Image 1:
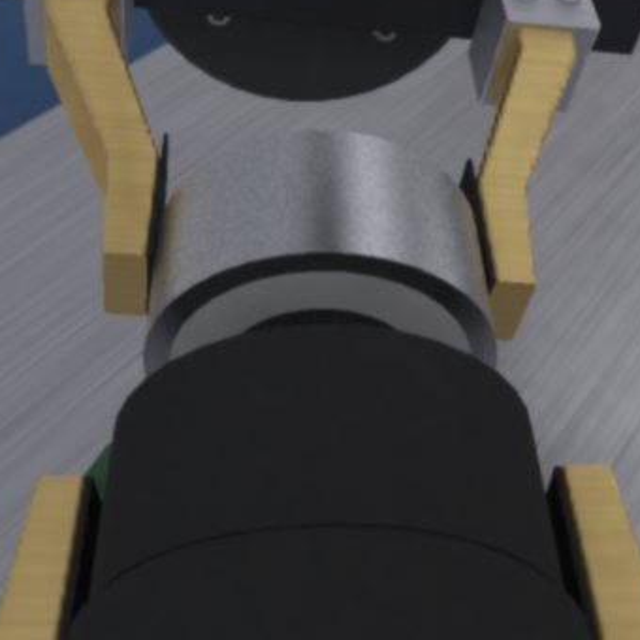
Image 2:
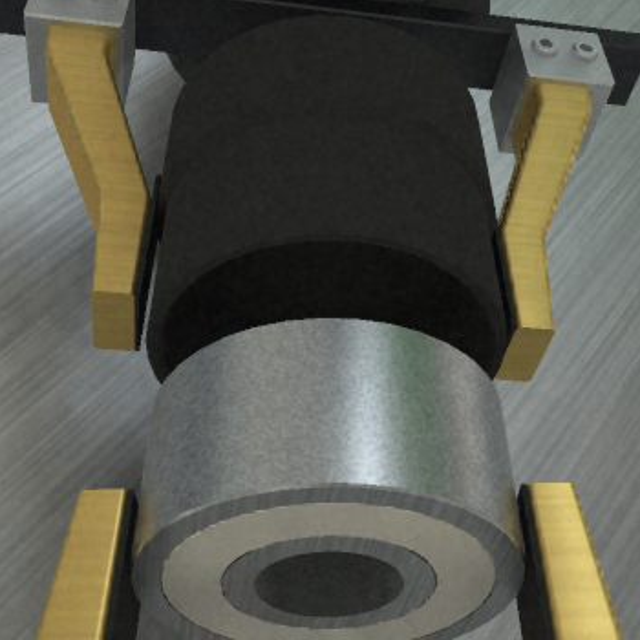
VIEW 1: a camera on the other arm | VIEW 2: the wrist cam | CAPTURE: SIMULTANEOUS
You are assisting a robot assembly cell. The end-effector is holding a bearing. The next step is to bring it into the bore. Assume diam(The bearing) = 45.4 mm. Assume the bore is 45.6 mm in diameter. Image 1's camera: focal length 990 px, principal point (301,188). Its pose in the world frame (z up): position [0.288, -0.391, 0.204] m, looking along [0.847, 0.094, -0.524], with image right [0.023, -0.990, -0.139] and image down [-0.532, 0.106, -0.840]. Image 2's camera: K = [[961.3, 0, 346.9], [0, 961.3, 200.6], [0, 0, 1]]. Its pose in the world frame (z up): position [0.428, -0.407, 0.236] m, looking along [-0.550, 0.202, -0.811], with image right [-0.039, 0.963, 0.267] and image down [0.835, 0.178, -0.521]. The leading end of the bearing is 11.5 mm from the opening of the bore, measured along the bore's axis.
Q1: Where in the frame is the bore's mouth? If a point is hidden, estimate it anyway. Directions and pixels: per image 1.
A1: (322,448)
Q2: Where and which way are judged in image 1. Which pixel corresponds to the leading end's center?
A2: (320,368)
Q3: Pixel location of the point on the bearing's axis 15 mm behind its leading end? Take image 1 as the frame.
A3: (317,279)
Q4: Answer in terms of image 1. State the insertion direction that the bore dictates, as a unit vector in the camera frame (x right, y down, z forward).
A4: [0.01, 0.71, -0.71]
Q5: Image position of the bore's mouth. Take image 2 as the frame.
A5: (327,356)
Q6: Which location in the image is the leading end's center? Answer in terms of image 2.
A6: (327,427)
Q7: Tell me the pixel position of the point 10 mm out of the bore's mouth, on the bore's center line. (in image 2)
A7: (327,418)
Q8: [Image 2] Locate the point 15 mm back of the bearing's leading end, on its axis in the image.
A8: (328,536)
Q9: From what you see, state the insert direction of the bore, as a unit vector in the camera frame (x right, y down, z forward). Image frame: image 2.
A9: [-0.02, -0.70, 0.72]
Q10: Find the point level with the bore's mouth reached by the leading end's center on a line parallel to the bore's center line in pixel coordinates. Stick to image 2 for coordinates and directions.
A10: (327,356)
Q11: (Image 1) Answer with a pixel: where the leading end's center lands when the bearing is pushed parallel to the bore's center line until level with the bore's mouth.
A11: (322,448)
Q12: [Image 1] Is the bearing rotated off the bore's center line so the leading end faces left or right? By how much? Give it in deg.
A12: 0.0 degrees
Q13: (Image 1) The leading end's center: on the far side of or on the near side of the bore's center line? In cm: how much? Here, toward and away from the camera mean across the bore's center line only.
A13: 0.0 cm
